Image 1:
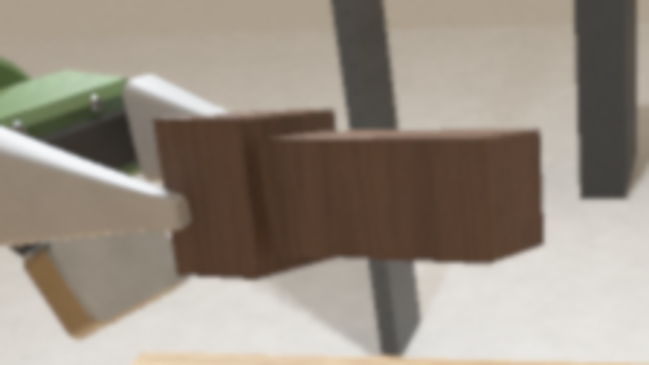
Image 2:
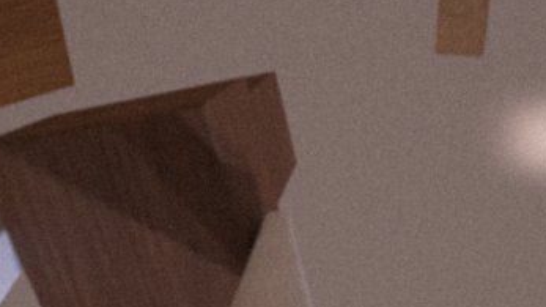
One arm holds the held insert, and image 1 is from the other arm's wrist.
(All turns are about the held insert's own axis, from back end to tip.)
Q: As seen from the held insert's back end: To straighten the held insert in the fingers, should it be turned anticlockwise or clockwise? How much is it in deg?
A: Clockwise, 12°
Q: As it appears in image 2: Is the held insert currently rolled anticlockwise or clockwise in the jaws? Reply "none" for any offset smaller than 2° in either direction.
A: Anticlockwise
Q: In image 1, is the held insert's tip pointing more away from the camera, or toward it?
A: Toward
